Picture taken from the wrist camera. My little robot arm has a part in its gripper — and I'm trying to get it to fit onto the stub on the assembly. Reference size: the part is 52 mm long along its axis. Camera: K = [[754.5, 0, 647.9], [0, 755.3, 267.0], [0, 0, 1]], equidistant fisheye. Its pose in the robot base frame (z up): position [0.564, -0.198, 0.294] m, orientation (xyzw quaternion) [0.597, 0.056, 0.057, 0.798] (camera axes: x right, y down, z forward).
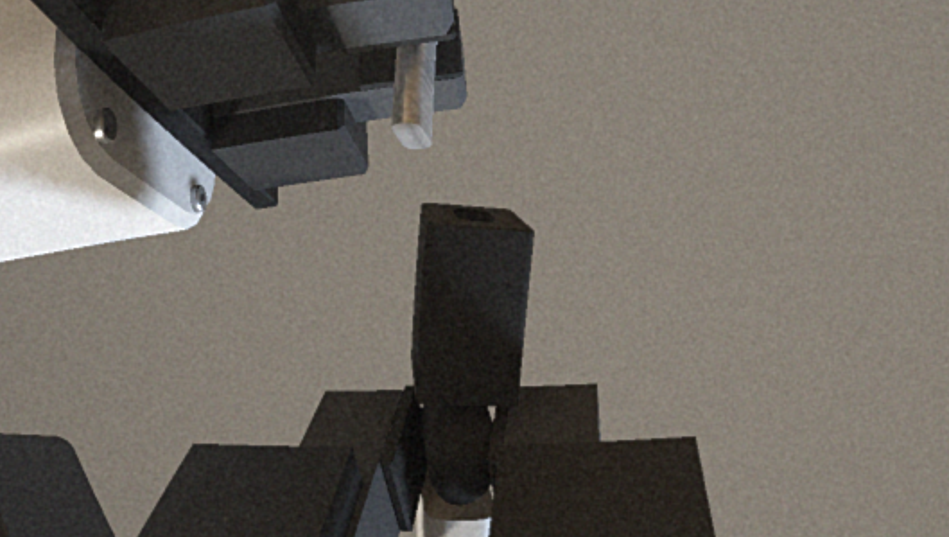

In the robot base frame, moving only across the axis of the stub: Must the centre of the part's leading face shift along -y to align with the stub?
yes
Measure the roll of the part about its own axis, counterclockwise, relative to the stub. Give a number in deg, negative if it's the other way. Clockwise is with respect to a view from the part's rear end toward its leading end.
-17.3
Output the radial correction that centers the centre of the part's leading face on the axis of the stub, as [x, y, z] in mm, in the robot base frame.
[-10.2, -8.9, 4.7]
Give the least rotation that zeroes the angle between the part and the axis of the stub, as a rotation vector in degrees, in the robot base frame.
[-23, 6, -3]
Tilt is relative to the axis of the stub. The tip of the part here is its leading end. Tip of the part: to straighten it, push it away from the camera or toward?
Away
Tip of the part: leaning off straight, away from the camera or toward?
Toward
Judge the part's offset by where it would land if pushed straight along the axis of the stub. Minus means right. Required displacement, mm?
8.9 mm
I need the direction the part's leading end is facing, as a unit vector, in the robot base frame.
[0.12, -0.09, -0.99]
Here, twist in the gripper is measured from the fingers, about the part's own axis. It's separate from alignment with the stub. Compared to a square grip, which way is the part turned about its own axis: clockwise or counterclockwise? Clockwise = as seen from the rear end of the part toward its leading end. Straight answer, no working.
clockwise
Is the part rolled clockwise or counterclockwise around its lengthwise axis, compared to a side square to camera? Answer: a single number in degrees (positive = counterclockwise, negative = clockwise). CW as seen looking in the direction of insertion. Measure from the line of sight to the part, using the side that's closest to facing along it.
-6.8
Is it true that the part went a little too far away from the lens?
No
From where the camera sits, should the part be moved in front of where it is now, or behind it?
behind
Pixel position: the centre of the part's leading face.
(473, 214)
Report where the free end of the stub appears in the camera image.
(411, 136)
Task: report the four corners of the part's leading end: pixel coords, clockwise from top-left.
(420, 201), (511, 208), (536, 230), (426, 222)
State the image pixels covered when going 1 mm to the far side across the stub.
2.5
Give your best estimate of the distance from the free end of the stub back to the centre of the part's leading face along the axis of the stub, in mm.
15.2 mm
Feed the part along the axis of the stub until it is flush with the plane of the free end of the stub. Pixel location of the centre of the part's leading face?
(475, 107)
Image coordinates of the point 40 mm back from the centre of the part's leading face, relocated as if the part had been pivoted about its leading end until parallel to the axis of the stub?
(482, 529)
